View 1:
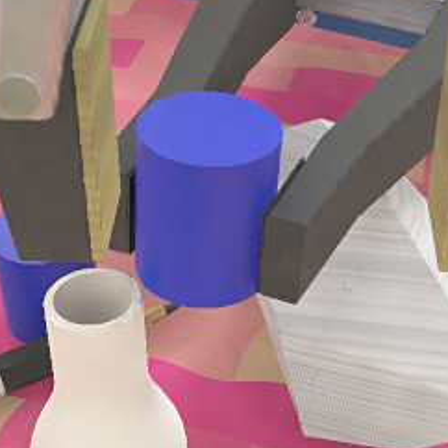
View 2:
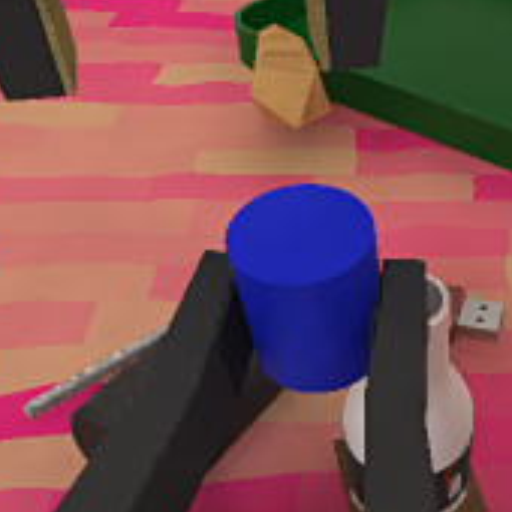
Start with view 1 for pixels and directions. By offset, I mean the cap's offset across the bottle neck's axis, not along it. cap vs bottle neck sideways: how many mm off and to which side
18 mm, right
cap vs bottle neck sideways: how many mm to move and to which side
18 mm, left
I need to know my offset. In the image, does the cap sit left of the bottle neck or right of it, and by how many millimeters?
Right of it, 18 mm
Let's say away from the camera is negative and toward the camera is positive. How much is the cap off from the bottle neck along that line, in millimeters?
-5 mm
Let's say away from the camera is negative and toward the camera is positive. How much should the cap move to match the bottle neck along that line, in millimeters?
+5 mm
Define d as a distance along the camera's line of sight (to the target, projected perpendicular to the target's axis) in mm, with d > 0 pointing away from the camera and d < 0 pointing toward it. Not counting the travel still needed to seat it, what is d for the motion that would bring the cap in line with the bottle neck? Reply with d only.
-5
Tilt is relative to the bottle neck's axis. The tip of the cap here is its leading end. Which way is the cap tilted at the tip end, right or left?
Left
